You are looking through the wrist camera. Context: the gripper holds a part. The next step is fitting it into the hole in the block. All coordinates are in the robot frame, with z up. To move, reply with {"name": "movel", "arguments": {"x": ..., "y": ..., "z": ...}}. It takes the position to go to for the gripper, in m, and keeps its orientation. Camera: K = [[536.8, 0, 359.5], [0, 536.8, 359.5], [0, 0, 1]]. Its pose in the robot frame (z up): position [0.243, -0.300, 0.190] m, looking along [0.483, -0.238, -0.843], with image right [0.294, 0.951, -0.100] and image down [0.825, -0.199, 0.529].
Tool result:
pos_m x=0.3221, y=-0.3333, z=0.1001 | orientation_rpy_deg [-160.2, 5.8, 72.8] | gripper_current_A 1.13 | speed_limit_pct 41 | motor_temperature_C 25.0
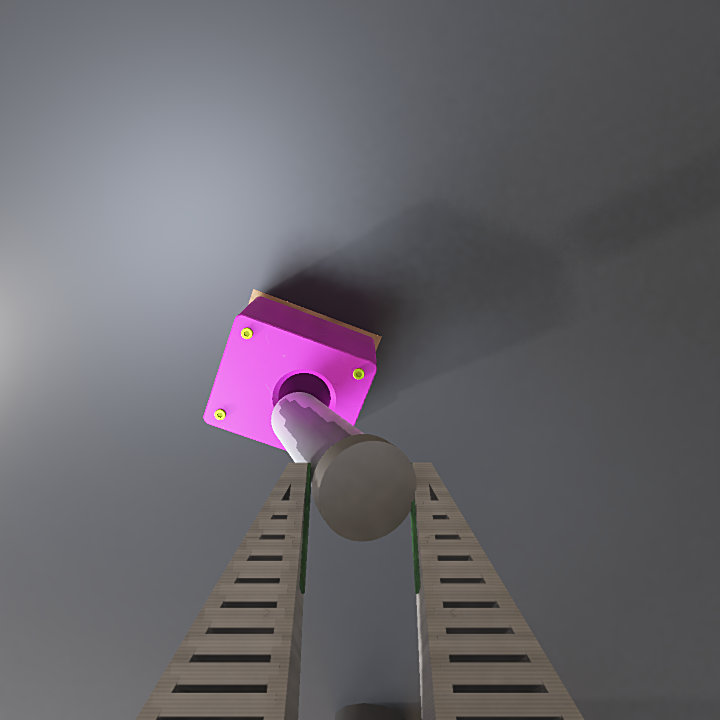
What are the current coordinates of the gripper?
x=0.3221, y=-0.3333, z=0.1001
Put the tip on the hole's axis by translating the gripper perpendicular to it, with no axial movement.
{"name": "movel", "arguments": {"x": 0.3202, "y": -0.3315, "z": 0.0993}}
